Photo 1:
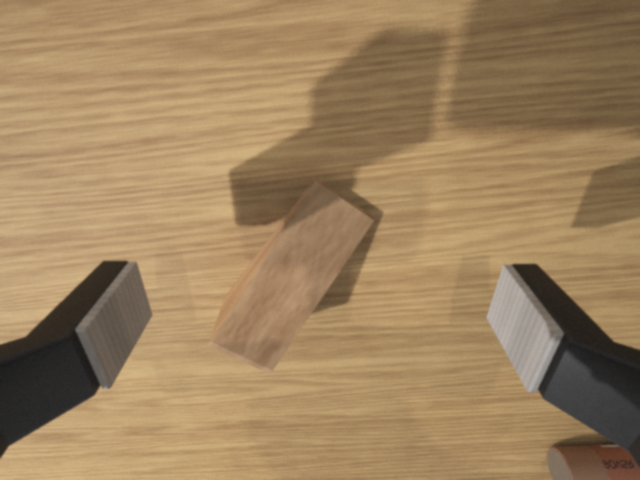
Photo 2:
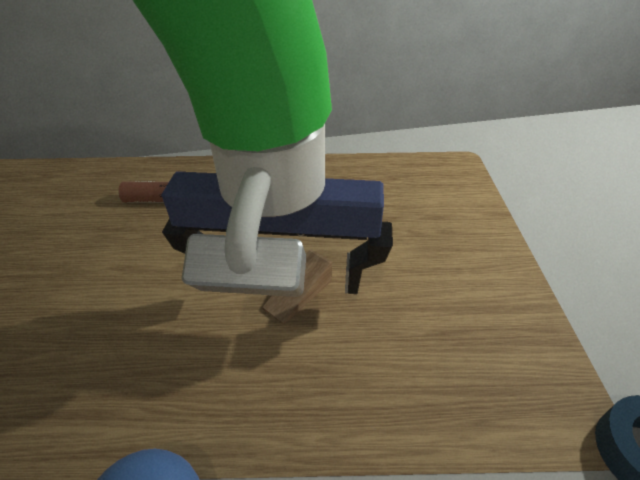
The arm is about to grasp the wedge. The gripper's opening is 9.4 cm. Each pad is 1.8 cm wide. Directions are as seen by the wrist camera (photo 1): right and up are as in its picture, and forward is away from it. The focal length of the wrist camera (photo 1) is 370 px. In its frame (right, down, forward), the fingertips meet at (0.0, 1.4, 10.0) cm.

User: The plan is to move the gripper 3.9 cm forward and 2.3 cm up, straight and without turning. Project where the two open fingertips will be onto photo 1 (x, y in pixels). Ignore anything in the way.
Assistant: (195, 213) and (445, 215)

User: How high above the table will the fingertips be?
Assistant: -1.8 cm

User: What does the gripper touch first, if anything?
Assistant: The table
